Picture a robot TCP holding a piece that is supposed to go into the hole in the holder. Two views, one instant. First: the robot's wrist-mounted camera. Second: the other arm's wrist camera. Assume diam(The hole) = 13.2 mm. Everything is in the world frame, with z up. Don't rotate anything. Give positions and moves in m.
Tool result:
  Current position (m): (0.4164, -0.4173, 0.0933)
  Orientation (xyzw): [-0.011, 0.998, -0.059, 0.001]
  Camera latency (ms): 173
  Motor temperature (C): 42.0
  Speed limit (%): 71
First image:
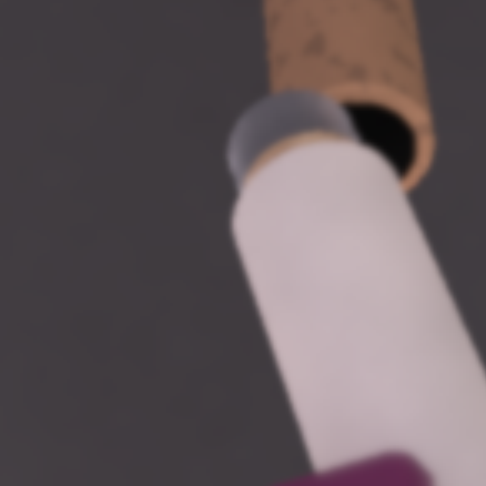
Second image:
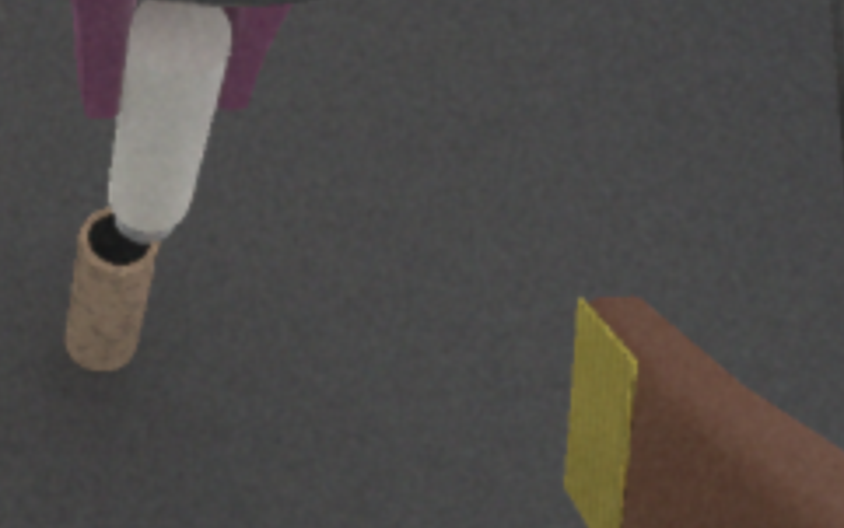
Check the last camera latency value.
173 ms
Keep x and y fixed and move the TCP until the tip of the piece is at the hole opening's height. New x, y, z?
(0.4164, -0.4173, 0.0919)
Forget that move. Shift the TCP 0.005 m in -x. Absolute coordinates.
(0.4114, -0.4173, 0.0933)
